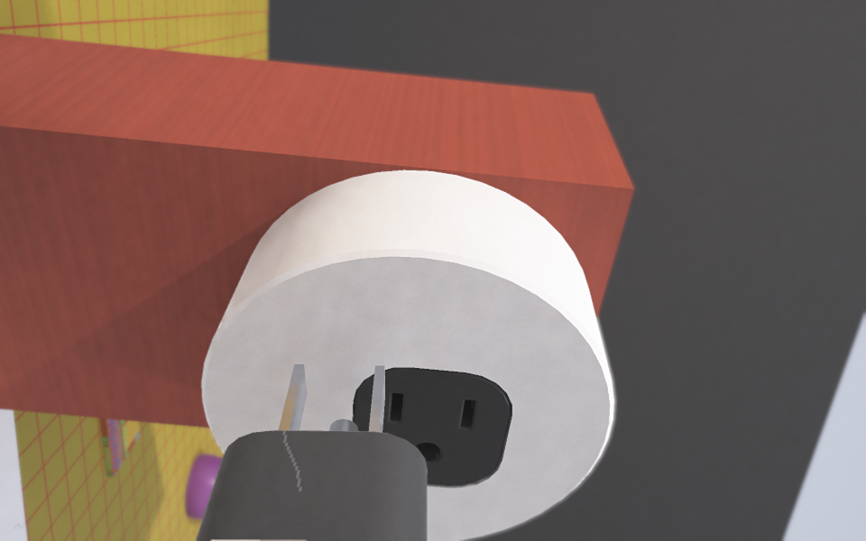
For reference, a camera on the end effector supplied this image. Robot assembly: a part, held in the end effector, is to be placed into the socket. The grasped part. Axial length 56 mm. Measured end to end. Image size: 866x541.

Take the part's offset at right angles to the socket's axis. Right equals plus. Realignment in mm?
16 mm
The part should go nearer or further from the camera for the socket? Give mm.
Further, 11 mm.
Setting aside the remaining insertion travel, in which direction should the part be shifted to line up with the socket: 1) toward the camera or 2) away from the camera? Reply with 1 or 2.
2
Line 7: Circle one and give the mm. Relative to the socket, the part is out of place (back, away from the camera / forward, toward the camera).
Forward, toward the camera, 11 mm
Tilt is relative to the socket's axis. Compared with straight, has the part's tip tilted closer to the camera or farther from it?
Farther from the camera.
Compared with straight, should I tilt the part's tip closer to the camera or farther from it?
Closer to the camera.
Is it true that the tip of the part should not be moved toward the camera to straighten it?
No
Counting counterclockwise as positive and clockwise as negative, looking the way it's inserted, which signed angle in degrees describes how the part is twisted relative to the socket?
4°
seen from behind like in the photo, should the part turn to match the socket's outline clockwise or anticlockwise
clockwise
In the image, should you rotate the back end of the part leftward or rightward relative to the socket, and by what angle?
Leftward, 2°
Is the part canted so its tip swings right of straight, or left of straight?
Left
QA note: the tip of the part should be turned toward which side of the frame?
Right
